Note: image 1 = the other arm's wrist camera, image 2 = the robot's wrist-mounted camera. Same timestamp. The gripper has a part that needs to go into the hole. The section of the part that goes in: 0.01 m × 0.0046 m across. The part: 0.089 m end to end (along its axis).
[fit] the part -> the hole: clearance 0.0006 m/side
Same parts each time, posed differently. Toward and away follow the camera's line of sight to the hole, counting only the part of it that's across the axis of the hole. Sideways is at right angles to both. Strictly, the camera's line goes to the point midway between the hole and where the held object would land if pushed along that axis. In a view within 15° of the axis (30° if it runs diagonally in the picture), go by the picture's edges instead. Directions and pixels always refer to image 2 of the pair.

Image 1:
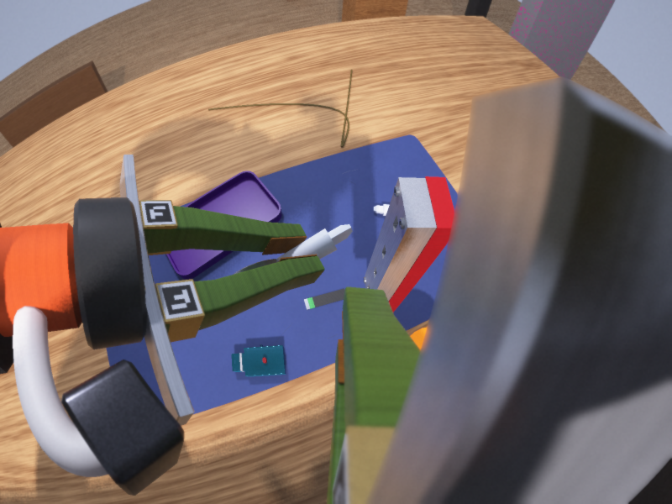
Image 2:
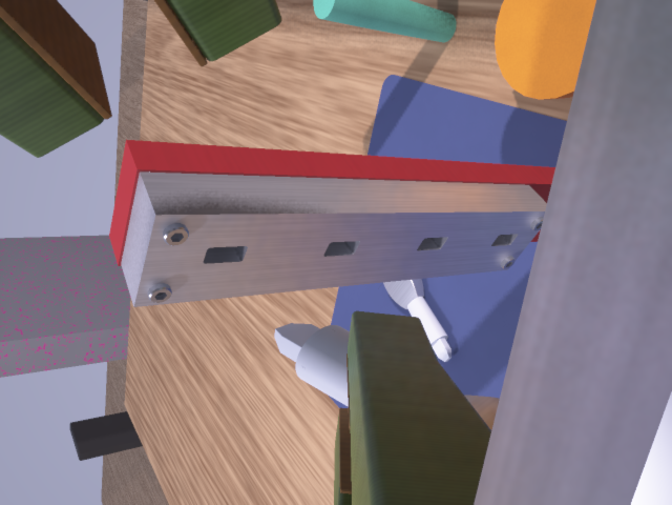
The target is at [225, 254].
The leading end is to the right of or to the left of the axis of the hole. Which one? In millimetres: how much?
4.9 mm right

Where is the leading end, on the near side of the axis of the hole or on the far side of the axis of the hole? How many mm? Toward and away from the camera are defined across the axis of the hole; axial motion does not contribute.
5.2 mm to the far side

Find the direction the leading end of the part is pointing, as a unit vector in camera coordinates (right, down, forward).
[-0.73, -0.30, 0.61]

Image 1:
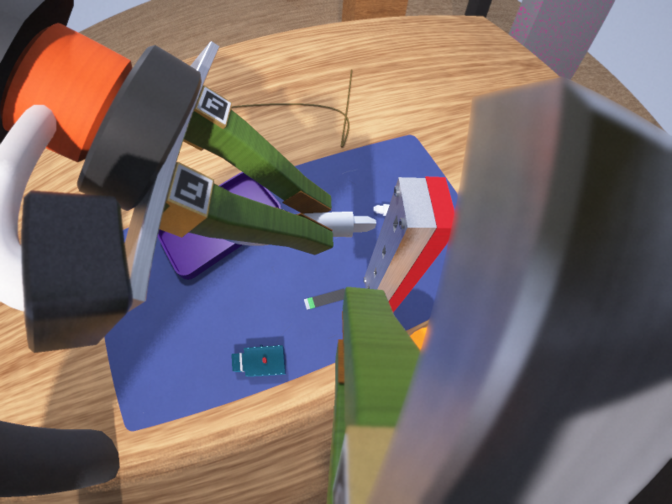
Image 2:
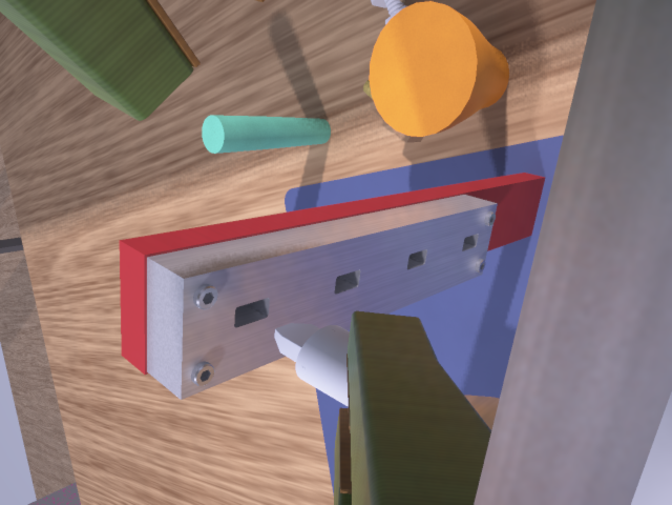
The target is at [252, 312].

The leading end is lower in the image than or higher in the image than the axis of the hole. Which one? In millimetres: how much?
0.0 mm

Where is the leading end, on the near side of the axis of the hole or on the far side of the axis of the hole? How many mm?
0.0 mm

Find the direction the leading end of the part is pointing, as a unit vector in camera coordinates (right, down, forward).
[-0.73, -0.30, 0.61]

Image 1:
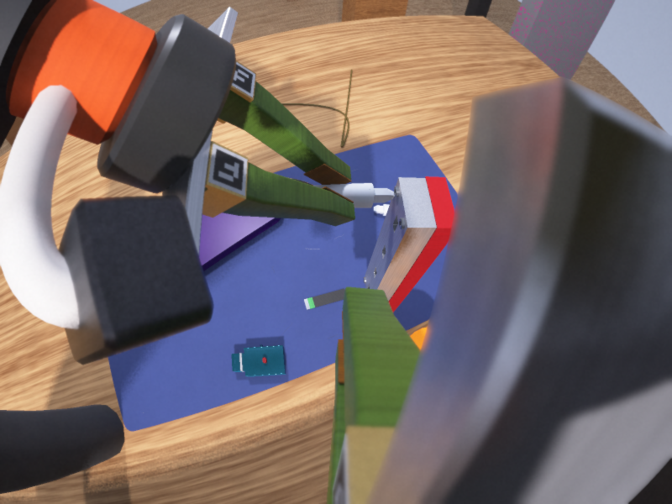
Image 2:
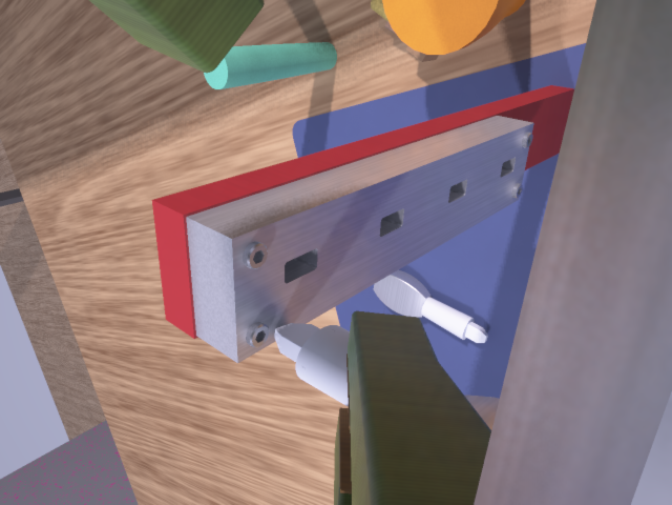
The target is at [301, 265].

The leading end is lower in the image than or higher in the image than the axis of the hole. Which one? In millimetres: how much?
15.7 mm lower

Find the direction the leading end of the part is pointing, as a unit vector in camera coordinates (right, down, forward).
[-0.73, -0.30, 0.61]
